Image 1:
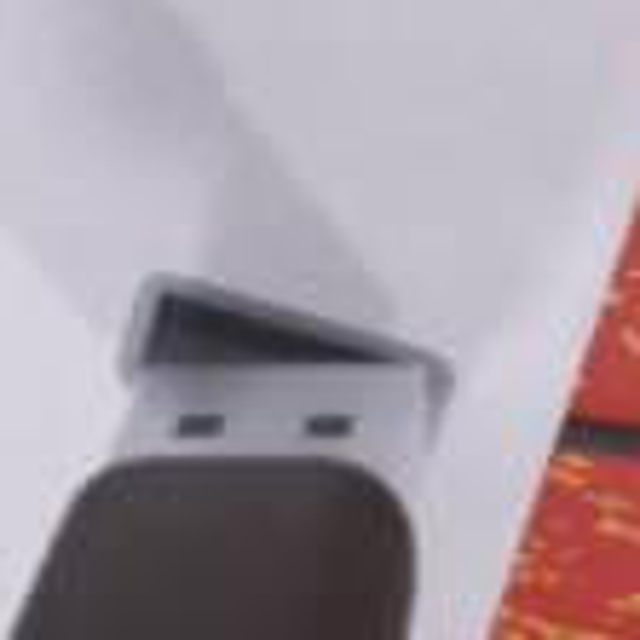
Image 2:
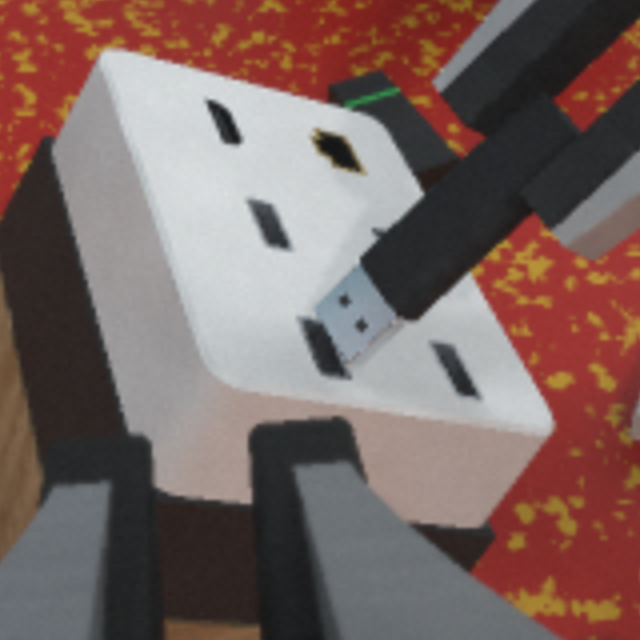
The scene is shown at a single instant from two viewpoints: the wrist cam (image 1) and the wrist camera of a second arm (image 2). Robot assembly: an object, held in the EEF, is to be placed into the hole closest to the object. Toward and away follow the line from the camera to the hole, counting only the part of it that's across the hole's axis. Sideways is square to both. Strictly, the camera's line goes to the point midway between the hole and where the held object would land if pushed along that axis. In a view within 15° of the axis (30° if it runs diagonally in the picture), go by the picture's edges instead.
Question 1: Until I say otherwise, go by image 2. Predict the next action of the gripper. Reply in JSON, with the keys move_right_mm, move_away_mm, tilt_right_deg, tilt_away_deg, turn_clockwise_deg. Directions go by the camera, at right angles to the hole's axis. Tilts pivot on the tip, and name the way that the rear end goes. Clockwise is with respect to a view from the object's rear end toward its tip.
{"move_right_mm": -0.9, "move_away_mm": 0.0, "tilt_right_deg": -13, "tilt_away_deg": -12, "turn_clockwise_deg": 17}
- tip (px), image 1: [285, 416]
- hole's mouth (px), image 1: [284, 372]
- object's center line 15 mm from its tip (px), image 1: [224, 603]
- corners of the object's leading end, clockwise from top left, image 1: [144, 363], [427, 363], [427, 469], [144, 469]
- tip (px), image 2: [336, 337]
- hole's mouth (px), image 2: [323, 347]
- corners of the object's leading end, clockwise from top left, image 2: [310, 307], [324, 311], [361, 367], [347, 364]
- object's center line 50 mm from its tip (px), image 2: [553, 132]
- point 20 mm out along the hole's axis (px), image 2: [380, 258]
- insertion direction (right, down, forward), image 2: [-0.45, 0.81, 0.37]
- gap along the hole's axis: 3 mm
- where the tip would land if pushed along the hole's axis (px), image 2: [327, 350]
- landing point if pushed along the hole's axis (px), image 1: [301, 365]
